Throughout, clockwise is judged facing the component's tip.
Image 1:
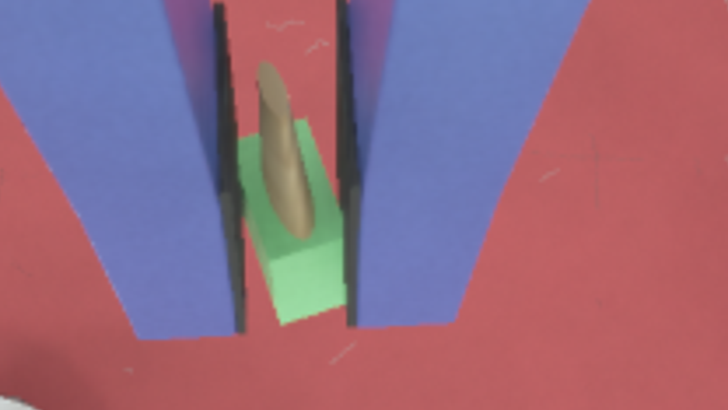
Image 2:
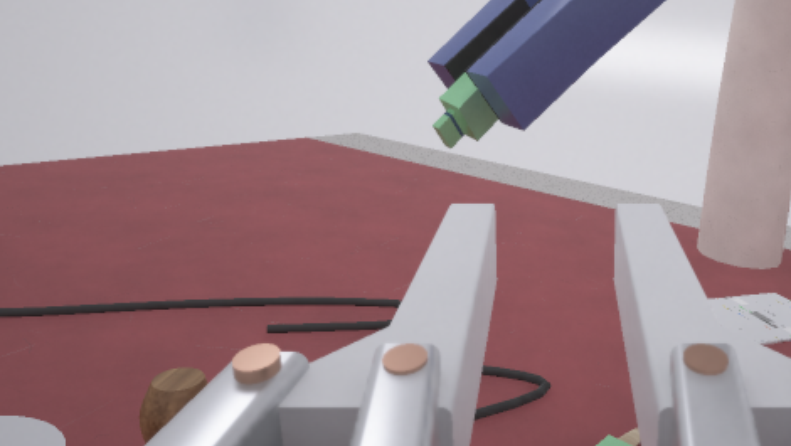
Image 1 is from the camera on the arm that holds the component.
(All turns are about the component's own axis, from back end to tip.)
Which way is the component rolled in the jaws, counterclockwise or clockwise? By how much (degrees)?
clockwise, 15 degrees
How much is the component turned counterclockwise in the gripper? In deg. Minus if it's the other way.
-15
